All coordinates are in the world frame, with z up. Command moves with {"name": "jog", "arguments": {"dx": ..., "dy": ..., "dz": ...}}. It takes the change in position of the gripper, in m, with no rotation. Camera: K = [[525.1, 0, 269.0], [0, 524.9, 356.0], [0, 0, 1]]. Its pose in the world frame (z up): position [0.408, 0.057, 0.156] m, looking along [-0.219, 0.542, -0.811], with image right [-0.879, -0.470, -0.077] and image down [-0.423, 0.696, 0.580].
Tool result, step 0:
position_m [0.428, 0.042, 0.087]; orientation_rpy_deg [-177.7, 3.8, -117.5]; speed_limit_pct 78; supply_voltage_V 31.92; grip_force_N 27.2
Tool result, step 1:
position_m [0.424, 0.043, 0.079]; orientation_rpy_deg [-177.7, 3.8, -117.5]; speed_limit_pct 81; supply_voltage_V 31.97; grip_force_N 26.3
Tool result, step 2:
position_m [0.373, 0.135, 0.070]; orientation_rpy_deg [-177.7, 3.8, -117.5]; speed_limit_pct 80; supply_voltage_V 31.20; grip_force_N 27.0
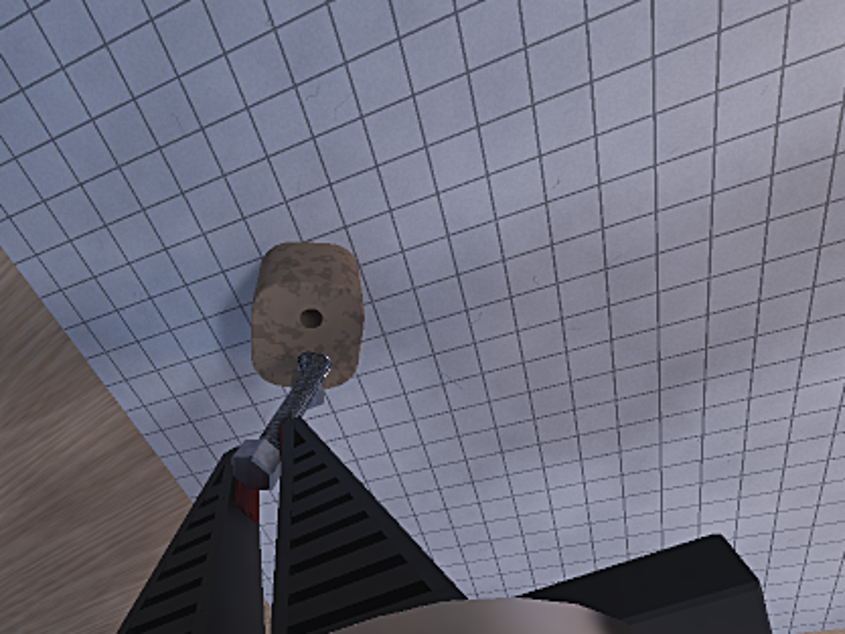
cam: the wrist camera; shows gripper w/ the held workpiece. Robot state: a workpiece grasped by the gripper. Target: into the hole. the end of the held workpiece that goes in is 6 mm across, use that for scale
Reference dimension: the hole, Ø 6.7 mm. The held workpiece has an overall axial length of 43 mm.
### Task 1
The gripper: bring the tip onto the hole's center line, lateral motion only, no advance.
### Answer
{"name": "jog", "arguments": {"dx": 0.005, "dy": -0.002, "dz": 0.000}}
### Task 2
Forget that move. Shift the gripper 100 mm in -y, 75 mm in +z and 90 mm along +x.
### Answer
{"name": "jog", "arguments": {"dx": 0.090, "dy": -0.100, "dz": 0.075}}
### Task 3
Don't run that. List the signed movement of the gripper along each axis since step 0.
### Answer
[-0.055, 0.093, -0.017]
